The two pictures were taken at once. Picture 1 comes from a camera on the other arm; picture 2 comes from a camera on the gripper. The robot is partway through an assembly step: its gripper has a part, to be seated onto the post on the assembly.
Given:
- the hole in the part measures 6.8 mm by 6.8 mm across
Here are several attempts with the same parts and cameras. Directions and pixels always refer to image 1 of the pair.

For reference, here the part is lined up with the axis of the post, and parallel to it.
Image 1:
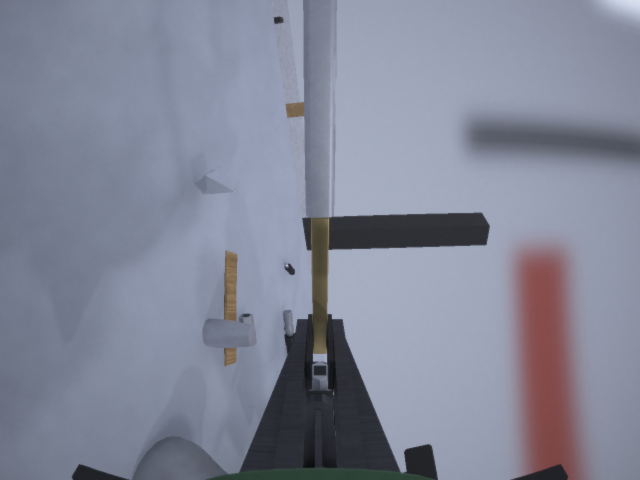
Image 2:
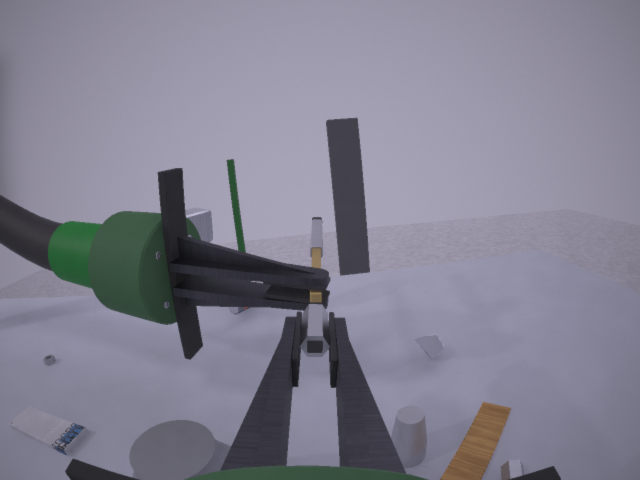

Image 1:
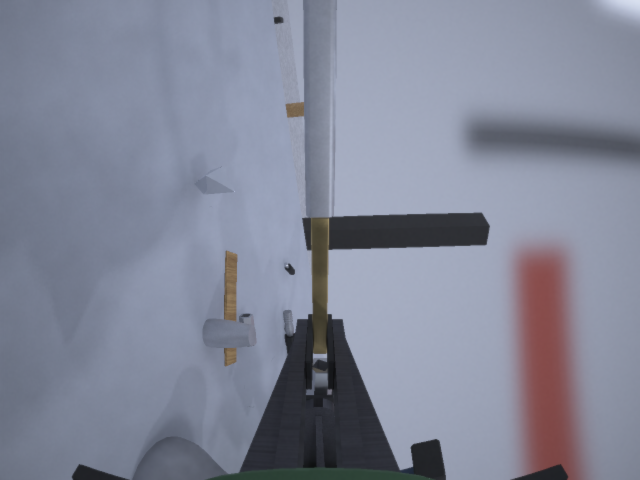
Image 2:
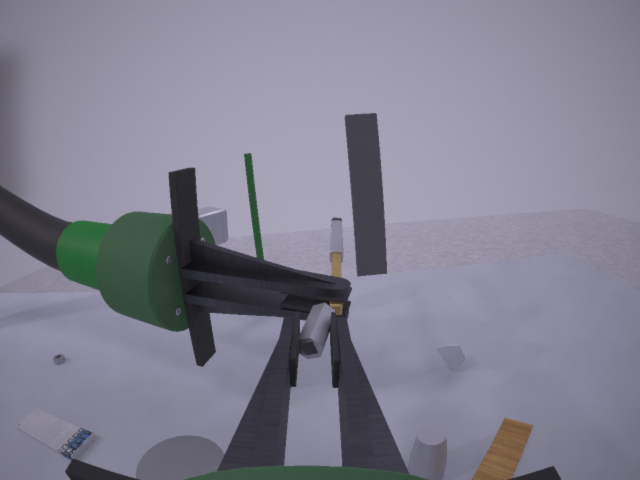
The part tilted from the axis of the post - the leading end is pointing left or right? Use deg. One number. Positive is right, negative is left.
3.7
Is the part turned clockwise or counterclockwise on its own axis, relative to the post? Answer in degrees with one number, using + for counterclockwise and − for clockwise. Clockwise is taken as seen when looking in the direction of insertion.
25.0
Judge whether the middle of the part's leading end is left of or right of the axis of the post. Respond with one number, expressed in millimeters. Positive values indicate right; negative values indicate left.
1
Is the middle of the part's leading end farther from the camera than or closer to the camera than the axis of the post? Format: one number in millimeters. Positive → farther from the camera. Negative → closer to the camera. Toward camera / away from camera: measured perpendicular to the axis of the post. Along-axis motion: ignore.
-6
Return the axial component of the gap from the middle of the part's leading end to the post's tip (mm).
4

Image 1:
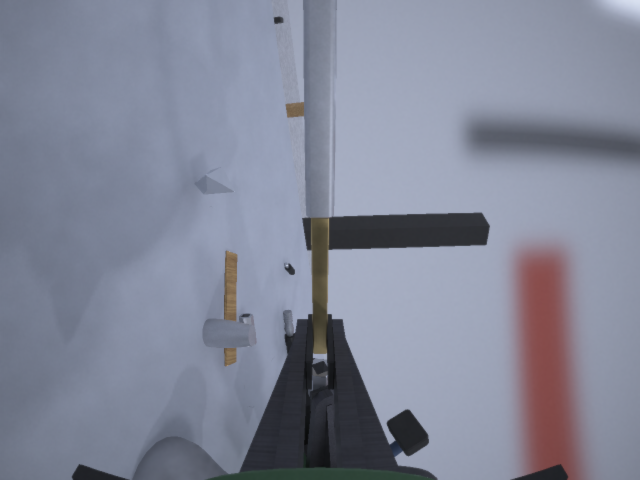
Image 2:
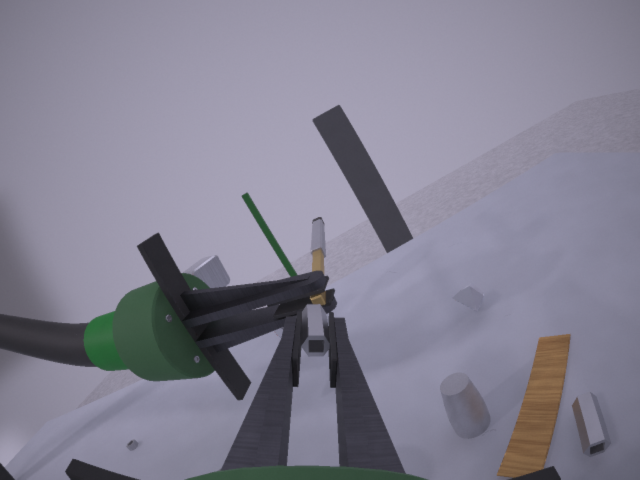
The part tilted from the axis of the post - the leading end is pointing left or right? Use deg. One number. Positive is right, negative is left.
0.8
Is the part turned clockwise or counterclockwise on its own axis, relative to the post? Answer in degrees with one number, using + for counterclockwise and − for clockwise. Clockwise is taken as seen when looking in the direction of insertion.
-24.6
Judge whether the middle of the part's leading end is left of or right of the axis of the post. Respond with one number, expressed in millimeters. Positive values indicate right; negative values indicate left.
0
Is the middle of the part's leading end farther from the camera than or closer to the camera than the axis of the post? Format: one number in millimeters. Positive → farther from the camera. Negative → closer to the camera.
-2
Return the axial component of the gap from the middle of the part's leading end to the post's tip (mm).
11

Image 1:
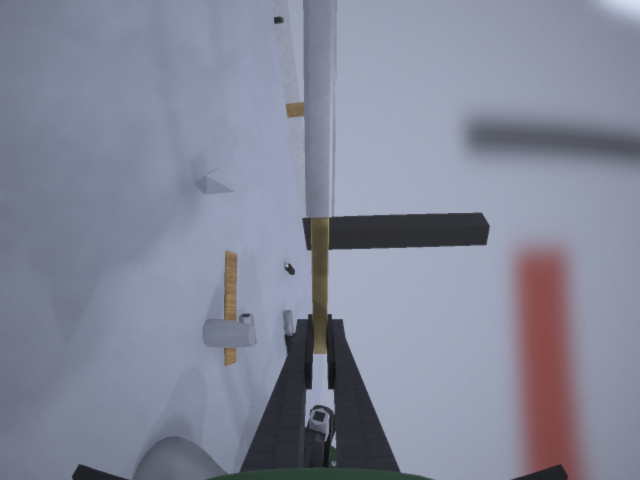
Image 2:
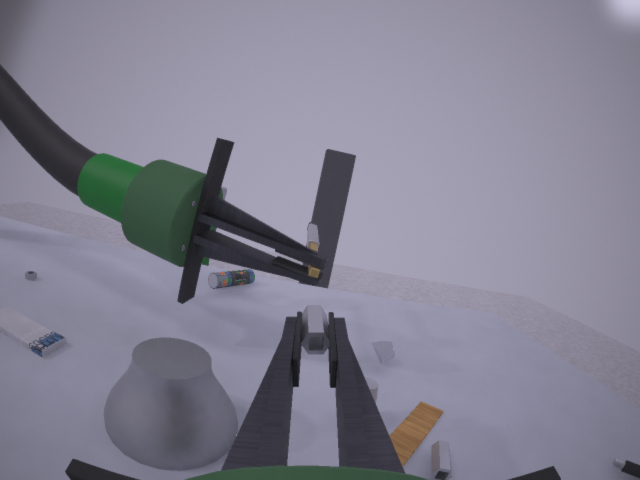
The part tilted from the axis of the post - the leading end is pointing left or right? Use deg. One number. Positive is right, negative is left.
-0.4
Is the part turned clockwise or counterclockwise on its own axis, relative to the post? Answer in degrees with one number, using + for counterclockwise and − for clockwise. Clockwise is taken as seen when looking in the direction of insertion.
17.5
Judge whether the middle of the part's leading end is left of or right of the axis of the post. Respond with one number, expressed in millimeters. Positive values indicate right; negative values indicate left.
-1
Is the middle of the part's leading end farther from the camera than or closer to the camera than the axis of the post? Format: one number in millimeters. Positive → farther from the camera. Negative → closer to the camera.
-1
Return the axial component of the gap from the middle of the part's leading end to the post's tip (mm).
63

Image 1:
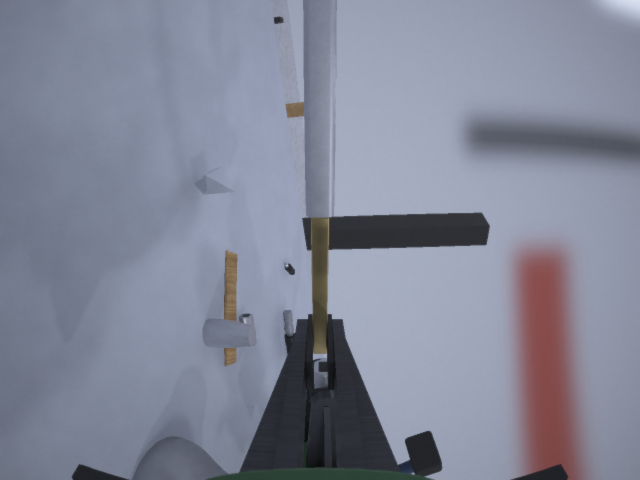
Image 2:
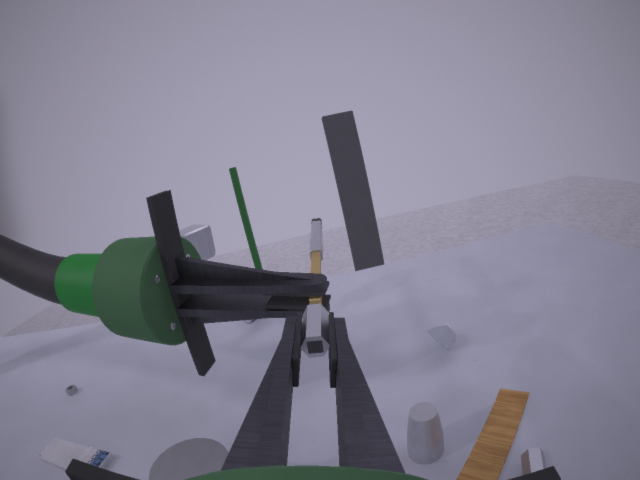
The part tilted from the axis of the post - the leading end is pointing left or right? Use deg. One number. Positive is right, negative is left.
0.0
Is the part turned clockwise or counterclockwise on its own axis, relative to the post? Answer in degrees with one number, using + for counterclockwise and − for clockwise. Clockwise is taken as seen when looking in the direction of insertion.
0.7
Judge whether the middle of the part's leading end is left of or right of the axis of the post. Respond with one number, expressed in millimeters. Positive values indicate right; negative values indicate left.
3
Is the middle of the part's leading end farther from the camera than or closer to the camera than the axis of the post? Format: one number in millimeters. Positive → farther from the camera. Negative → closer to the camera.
0
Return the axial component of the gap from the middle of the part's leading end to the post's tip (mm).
14

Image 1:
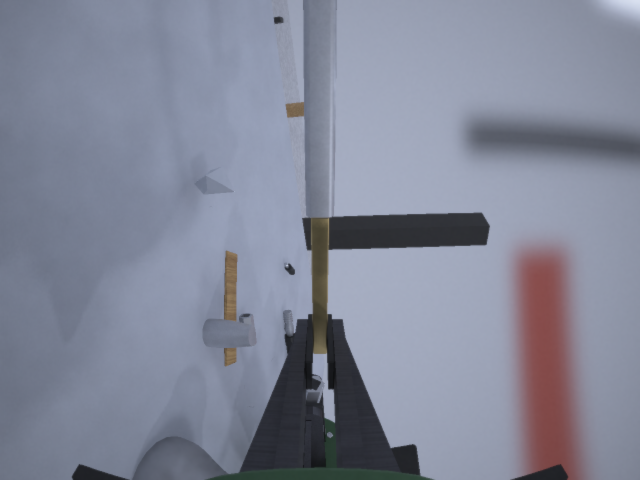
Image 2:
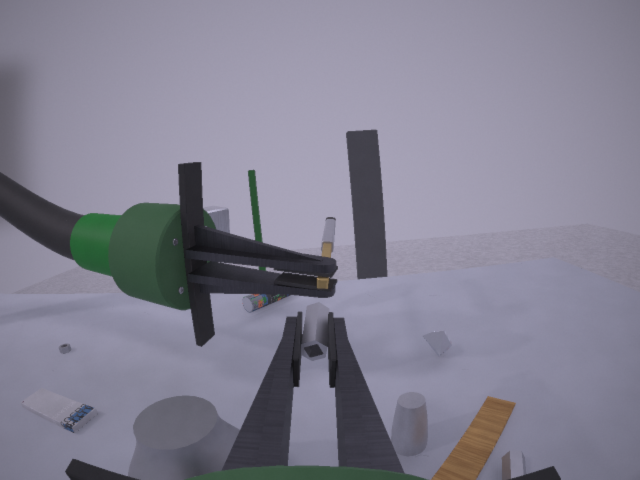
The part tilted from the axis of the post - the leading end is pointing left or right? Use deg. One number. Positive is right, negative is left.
9.3
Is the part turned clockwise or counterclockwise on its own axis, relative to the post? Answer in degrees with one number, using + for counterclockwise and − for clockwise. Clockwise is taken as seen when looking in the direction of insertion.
24.2
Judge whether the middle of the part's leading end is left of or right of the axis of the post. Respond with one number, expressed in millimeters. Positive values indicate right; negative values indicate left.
-4
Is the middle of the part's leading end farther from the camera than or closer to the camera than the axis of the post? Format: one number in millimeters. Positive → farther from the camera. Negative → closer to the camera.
-1
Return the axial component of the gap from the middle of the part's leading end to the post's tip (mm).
27
